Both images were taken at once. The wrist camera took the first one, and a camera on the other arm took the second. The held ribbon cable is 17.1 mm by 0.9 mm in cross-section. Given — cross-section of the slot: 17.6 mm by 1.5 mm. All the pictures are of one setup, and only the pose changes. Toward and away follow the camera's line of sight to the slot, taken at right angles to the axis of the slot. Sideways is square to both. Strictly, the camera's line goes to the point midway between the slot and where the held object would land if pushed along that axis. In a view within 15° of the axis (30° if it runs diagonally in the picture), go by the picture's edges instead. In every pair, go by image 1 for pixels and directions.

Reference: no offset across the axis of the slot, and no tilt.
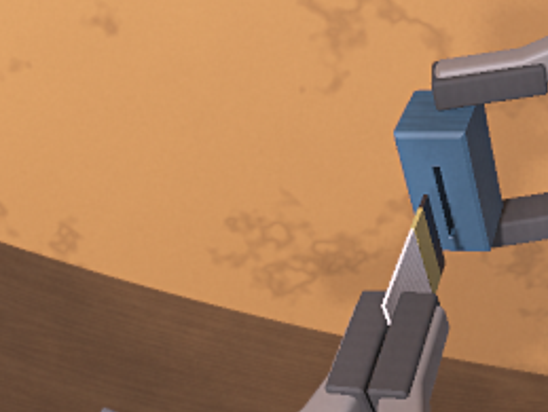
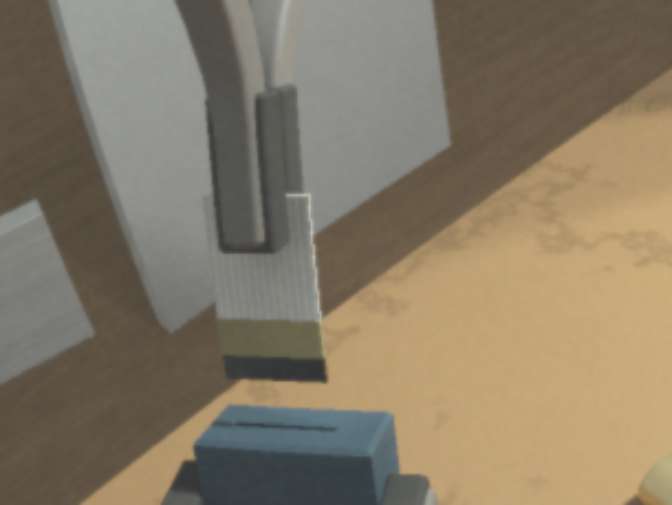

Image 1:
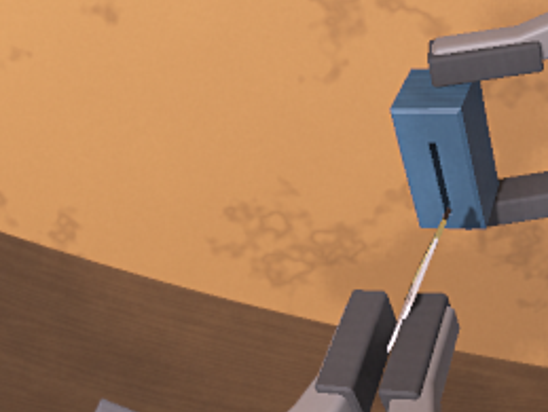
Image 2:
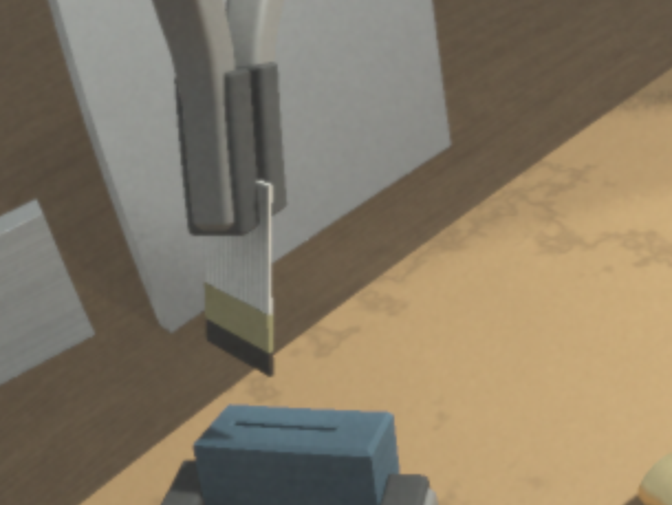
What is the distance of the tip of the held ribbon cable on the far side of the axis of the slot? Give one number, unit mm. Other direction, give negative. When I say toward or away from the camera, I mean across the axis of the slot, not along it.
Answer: +5.0

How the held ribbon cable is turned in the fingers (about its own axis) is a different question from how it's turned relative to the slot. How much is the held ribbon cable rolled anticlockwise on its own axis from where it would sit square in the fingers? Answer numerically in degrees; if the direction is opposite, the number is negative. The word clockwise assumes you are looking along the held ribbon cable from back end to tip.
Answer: -31

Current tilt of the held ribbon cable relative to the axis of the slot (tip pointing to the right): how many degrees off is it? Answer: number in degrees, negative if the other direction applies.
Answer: +2

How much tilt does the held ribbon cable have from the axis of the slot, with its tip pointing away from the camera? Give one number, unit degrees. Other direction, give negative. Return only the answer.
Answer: +6

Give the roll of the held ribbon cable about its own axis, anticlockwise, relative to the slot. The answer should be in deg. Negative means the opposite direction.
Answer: -32

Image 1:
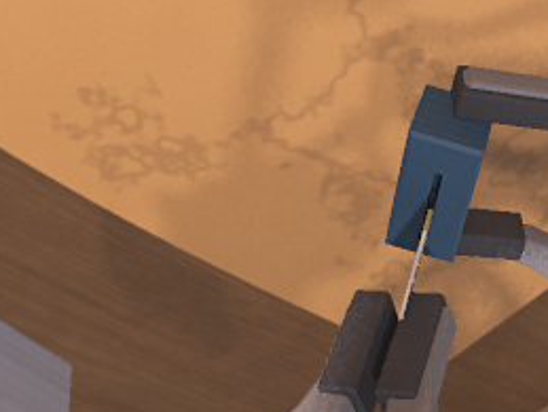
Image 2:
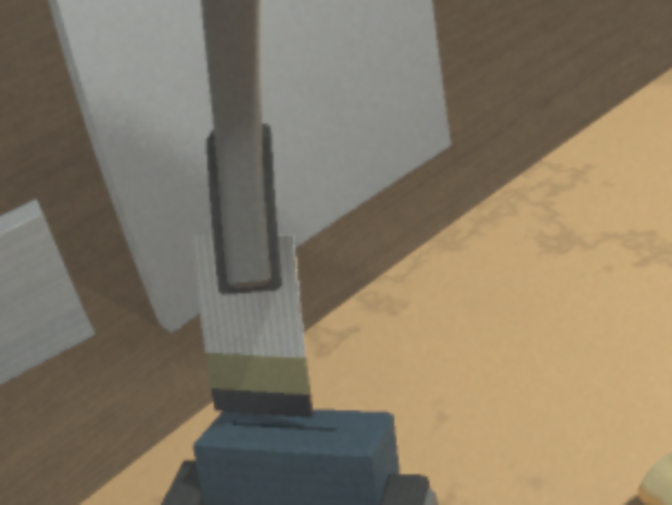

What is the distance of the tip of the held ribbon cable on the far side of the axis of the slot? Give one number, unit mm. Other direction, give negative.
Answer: +3.0

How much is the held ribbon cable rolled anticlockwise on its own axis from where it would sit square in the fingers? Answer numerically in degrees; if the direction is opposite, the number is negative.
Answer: -23

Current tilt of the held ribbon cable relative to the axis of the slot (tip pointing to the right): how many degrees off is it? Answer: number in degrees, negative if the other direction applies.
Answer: 0

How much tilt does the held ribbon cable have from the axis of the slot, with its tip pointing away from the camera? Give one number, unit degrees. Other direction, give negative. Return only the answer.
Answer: 0

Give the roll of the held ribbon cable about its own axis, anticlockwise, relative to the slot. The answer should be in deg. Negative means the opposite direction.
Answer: -1

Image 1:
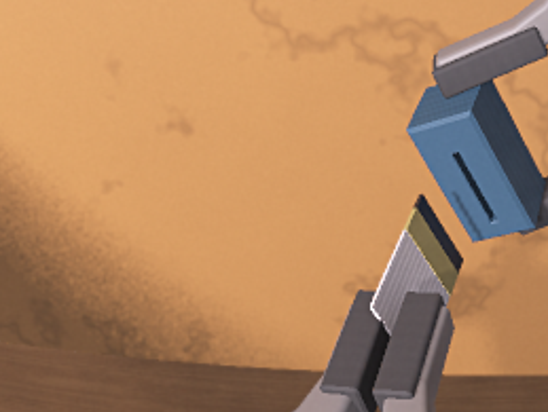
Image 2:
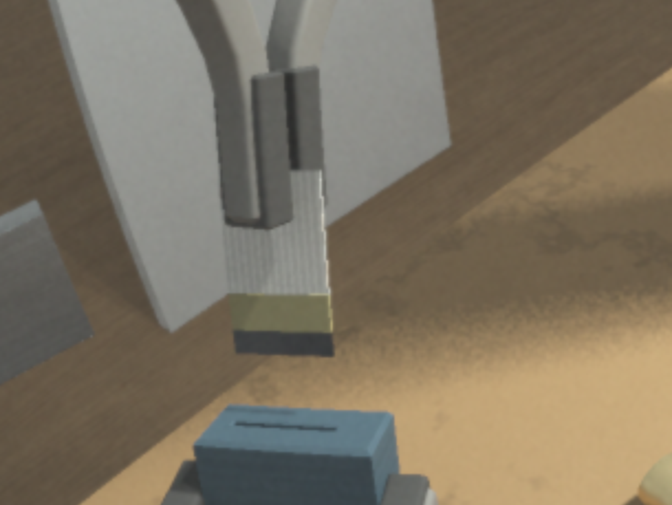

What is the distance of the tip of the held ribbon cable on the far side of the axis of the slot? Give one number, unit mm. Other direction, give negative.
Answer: +3.5

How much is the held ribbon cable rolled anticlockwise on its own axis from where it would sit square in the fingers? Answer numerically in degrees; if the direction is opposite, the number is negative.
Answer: +16

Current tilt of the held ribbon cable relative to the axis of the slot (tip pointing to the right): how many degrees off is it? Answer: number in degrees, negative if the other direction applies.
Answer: +2

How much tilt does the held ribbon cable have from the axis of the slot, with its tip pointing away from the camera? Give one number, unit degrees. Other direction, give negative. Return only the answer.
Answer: -2

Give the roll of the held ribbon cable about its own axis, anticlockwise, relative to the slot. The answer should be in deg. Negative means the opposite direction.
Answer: 0

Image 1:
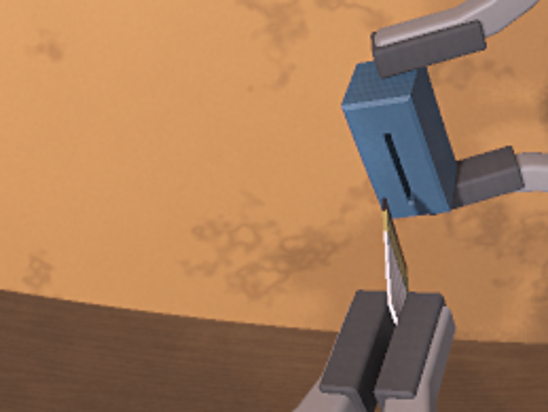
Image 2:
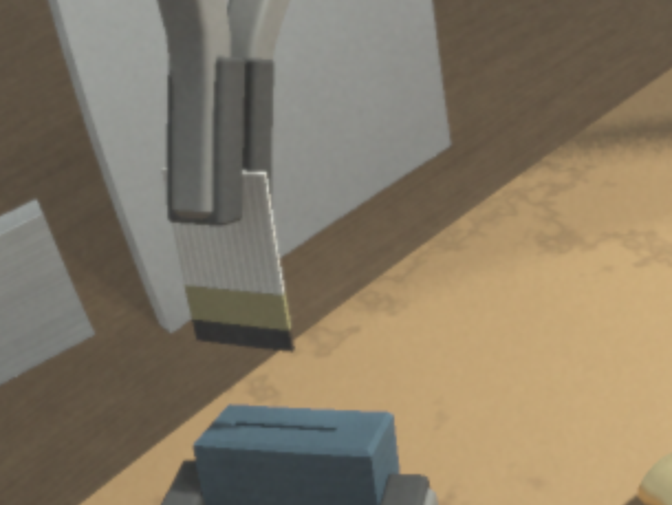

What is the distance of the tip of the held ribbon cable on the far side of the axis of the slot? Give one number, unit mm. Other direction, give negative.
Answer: +4.4

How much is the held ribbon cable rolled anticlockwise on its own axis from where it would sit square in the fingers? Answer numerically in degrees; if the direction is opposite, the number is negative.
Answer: 0

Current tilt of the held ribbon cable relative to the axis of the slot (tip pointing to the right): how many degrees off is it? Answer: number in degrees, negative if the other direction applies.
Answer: -10

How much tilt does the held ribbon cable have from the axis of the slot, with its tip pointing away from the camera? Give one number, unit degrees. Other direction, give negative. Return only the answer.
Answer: +7

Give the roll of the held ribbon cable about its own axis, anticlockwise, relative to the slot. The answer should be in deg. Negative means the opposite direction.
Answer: -4
